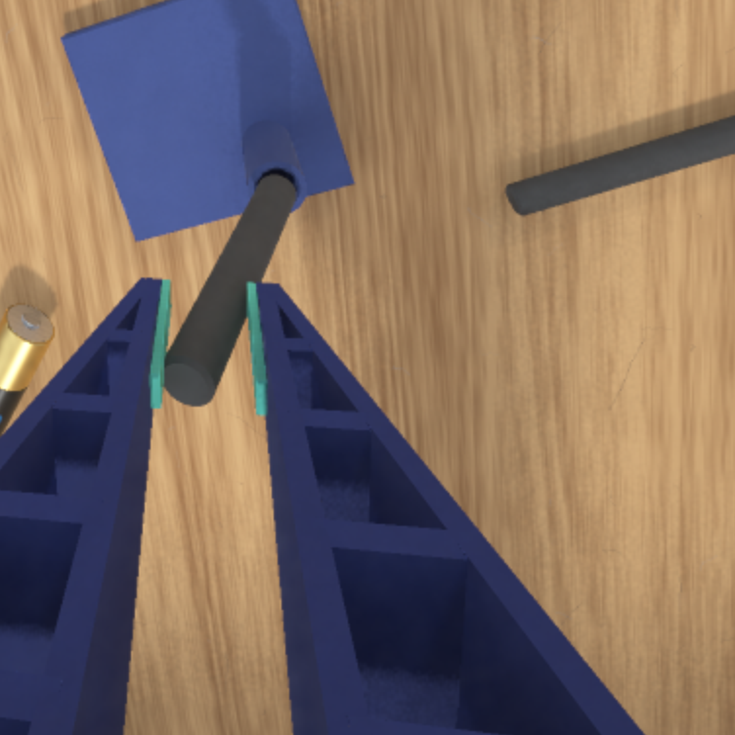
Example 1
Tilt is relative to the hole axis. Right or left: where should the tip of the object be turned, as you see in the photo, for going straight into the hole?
left
